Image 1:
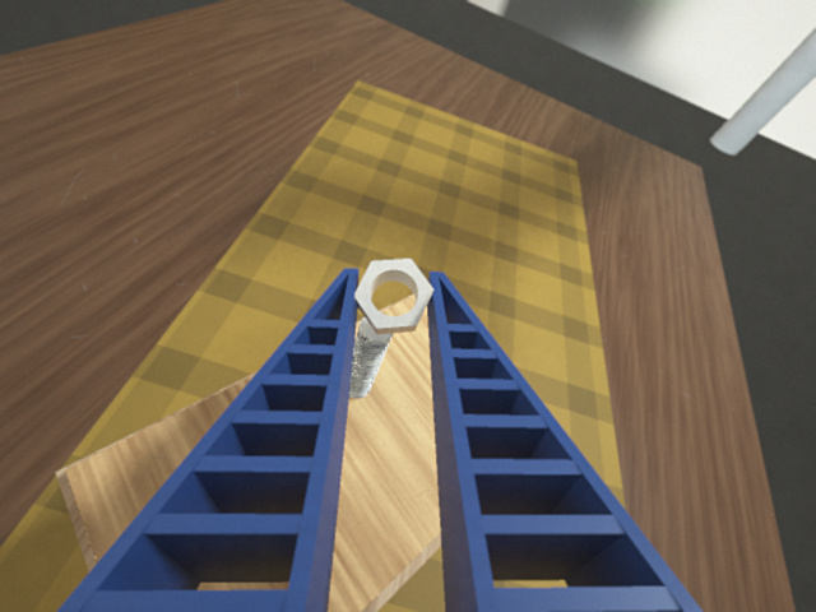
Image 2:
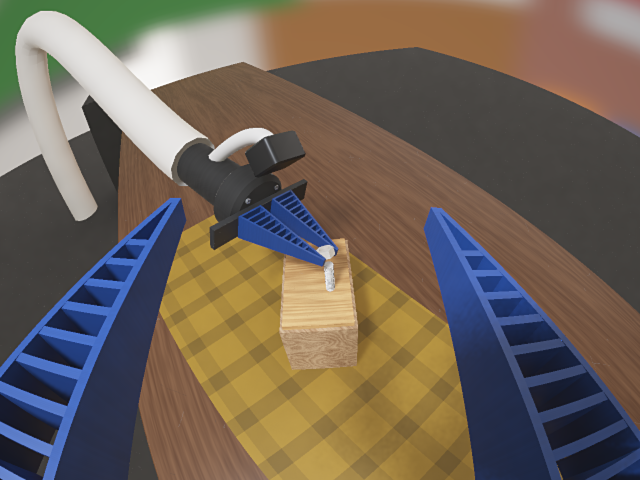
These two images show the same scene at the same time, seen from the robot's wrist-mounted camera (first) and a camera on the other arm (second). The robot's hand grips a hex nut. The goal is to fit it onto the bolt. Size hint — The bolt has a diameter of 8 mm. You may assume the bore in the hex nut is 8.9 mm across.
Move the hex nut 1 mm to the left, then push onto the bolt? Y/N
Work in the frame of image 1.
No. Swing the hex nut's rear end 3.9° to the right and 24.7° further from the camera, pivoting on its bottom. Then make that move, and slide it straight on.
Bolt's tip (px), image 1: (377, 326)
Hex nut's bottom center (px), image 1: (393, 301)
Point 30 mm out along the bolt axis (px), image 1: (411, 226)
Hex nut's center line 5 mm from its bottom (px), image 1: (393, 295)
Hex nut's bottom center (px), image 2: (326, 256)
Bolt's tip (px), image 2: (328, 264)
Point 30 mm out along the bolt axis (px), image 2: (326, 237)
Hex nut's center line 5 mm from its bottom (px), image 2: (324, 250)
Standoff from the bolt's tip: 10 mm
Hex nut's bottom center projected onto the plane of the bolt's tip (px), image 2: (327, 265)
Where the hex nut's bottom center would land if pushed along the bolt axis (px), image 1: (383, 329)
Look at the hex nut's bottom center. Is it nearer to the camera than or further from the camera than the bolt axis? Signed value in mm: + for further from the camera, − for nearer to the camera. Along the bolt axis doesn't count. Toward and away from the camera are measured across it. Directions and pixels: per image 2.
-1
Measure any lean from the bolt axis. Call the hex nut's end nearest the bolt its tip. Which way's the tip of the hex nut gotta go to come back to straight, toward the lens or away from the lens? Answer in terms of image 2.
Away
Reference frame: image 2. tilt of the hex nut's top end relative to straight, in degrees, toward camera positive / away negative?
-22.5°
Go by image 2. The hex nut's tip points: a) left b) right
b
